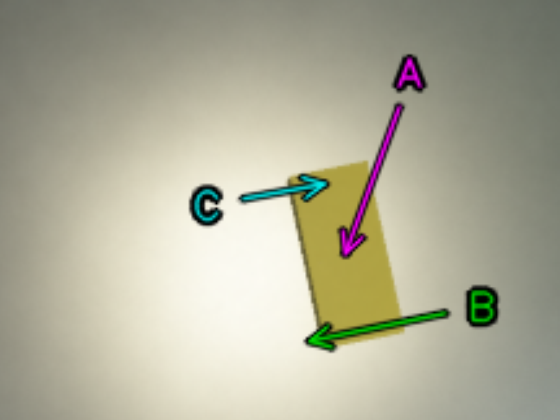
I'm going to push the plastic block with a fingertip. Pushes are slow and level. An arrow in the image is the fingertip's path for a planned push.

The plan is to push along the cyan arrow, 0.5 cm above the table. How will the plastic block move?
It slides, and turns clockwise by about 25° (seen from above).
